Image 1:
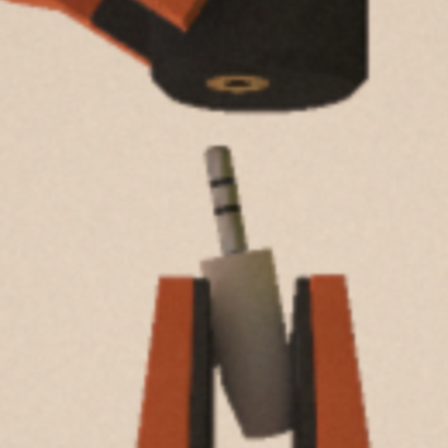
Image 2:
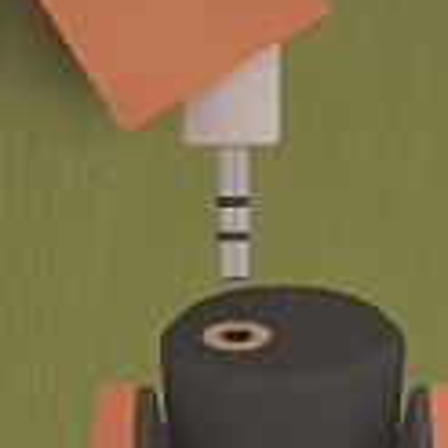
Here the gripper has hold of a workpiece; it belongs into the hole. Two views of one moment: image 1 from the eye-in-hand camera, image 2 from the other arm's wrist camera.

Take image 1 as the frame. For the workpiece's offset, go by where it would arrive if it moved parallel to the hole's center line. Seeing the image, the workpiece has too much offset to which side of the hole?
The left
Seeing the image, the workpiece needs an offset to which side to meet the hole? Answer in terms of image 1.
The right
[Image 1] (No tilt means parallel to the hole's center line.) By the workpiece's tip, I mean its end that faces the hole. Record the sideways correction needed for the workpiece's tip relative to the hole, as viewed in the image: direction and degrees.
Right, 10°
